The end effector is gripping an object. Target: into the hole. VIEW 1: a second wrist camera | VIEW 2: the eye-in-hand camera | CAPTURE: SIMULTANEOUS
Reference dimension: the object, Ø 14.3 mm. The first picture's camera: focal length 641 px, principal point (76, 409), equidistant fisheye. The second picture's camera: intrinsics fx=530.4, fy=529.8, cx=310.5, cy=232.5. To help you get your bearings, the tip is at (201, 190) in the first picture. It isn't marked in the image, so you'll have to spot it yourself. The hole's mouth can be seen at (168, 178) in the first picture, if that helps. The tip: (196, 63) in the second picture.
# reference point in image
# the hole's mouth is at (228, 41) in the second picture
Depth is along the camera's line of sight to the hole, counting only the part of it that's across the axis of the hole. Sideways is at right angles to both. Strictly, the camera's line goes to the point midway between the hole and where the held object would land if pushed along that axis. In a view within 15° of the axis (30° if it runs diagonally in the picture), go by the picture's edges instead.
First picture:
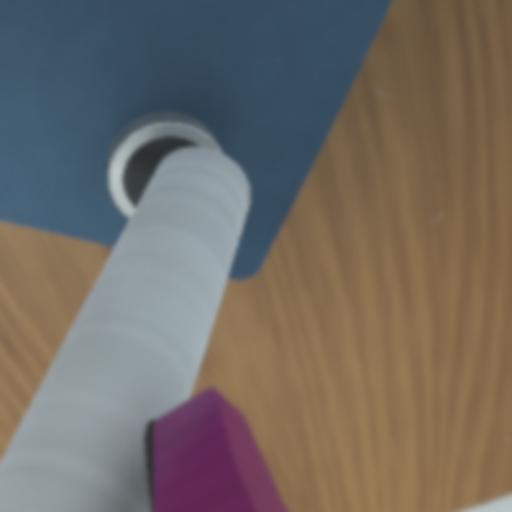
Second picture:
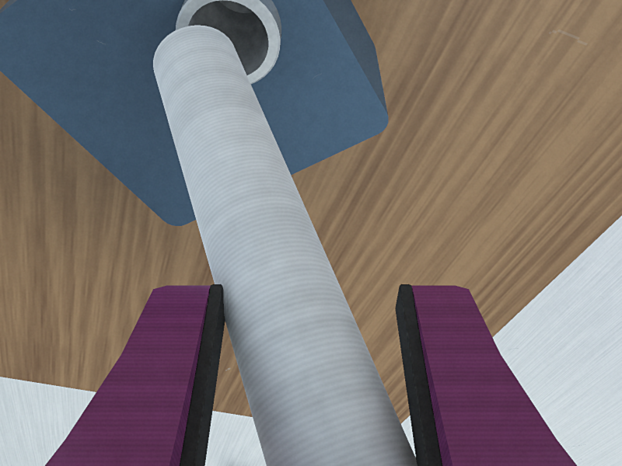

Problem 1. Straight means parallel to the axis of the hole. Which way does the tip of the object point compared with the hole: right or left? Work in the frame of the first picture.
Right
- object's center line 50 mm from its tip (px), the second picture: (286, 312)
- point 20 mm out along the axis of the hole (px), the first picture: (186, 240)
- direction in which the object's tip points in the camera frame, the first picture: [0.35, -0.74, 0.57]

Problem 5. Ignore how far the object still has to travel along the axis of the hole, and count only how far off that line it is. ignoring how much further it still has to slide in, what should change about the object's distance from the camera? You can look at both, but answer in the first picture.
make it farther

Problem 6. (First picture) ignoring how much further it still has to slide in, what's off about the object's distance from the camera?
it's too close
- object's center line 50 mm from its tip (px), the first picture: (83, 468)
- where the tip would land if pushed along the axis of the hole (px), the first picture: (191, 165)
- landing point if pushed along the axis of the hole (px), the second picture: (204, 38)
